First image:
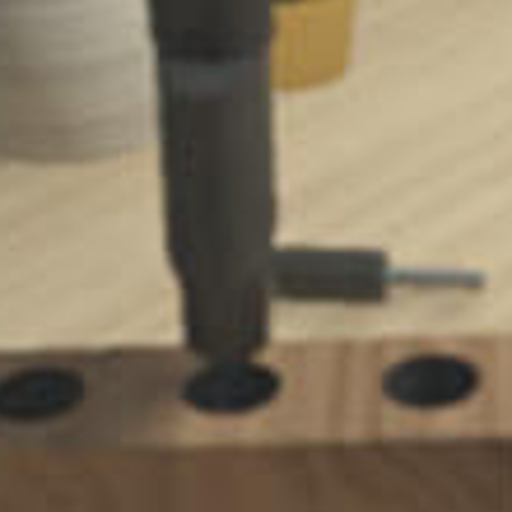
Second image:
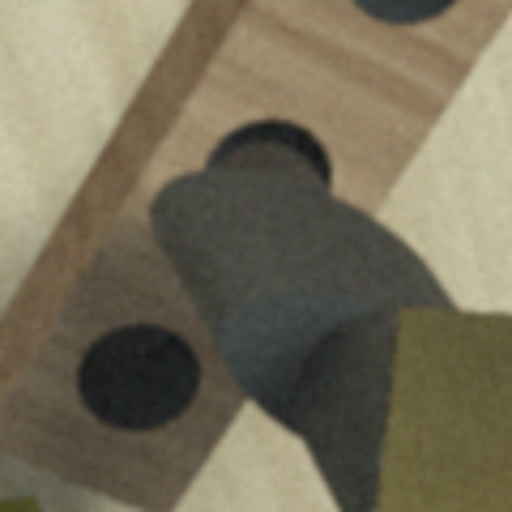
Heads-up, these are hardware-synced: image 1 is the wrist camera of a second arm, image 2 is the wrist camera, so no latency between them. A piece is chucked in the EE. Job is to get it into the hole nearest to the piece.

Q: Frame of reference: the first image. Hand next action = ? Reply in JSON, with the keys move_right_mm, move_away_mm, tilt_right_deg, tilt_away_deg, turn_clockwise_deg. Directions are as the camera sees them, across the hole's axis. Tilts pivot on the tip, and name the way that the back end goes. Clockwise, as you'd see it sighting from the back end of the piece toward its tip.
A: {"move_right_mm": -0.4, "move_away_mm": -2.2, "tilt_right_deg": -5, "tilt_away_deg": 3, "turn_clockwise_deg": 0}

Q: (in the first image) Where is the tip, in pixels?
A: [227, 337]

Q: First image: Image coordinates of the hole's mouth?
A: [232, 387]

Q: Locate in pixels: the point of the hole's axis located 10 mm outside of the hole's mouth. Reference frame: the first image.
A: [223, 330]

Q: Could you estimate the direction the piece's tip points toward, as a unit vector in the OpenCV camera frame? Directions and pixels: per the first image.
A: [-0.03, 0.69, 0.72]

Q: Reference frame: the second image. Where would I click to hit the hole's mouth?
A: [267, 179]

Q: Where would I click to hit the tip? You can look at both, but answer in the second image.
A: [260, 197]

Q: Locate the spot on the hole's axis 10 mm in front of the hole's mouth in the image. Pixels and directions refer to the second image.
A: [280, 215]

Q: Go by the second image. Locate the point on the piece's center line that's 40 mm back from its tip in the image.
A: [358, 352]

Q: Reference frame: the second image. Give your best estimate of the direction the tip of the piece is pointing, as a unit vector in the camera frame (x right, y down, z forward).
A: [-0.16, -0.39, 0.91]

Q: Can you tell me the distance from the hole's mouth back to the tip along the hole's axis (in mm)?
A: 7.4 mm

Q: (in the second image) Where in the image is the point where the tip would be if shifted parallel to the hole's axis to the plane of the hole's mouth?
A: [251, 171]

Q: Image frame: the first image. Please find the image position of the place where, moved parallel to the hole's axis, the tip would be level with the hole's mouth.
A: [233, 379]

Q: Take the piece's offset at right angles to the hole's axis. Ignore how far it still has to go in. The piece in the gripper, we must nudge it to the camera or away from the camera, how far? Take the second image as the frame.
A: Away from the camera, 1.7 mm.

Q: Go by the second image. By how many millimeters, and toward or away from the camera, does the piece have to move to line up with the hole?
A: 1.7 mm away from the camera.
